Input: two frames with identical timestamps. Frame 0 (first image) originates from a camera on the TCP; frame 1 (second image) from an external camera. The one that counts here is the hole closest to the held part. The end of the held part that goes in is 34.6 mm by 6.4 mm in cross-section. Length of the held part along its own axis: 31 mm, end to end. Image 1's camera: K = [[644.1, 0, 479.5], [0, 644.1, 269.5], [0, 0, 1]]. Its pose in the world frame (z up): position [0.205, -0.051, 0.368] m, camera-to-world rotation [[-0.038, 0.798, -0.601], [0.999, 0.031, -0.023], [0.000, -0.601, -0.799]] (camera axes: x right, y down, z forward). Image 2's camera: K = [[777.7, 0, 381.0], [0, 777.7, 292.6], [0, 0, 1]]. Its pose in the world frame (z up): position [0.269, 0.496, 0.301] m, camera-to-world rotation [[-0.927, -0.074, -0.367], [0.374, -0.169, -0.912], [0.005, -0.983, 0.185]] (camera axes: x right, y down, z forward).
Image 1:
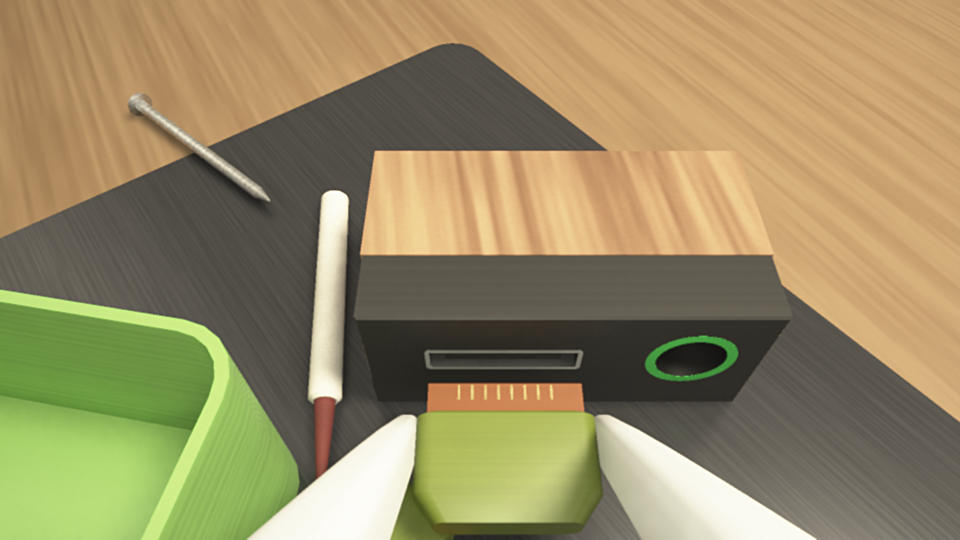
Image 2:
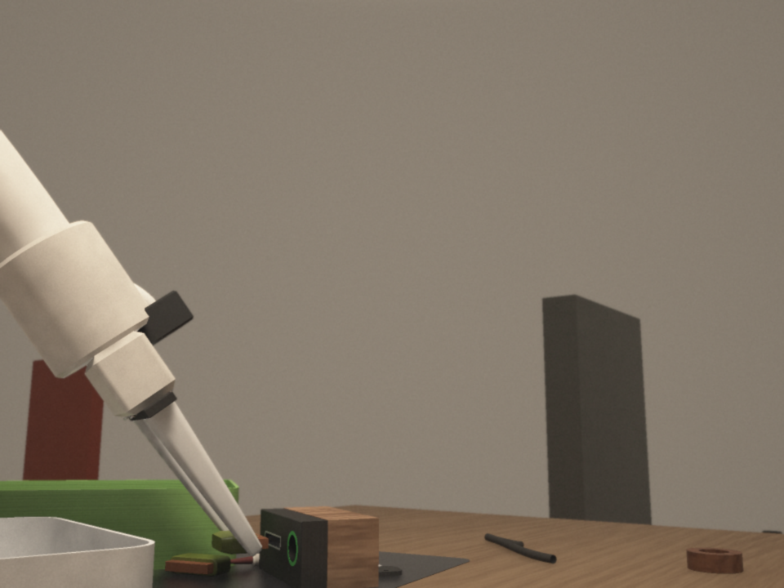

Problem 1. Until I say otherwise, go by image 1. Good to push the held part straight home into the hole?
Yes. It's lined up and straight, so slide it straight in.
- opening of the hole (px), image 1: (503, 359)
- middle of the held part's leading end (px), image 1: (504, 389)
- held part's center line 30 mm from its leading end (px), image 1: (507, 524)
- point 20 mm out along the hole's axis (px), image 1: (505, 440)
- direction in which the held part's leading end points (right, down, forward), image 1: [0.00, -0.80, 0.60]
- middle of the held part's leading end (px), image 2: (261, 540)
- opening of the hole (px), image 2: (272, 540)
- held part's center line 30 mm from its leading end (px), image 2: (217, 542)
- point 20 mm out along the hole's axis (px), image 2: (243, 541)
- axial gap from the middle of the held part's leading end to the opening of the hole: 8 mm
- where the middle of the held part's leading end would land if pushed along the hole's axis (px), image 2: (272, 539)
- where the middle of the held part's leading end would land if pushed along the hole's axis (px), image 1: (503, 359)
